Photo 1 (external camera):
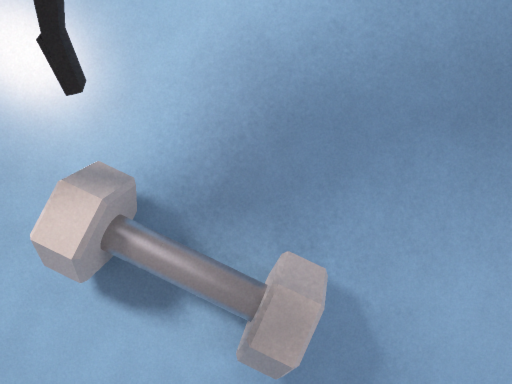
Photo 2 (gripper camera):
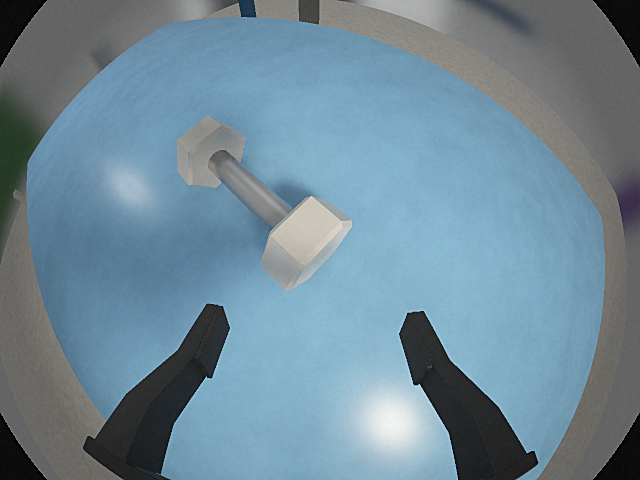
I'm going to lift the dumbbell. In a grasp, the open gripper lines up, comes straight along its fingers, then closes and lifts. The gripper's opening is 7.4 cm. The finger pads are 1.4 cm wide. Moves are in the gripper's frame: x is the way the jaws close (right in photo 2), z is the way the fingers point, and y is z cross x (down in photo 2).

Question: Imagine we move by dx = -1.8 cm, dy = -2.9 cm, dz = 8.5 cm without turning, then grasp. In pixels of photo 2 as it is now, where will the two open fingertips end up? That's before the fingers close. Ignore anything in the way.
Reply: (240, 191) and (348, 193)

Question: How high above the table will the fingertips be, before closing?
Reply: 5.7 cm

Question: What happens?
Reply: It slips out of the fingers as they lift.
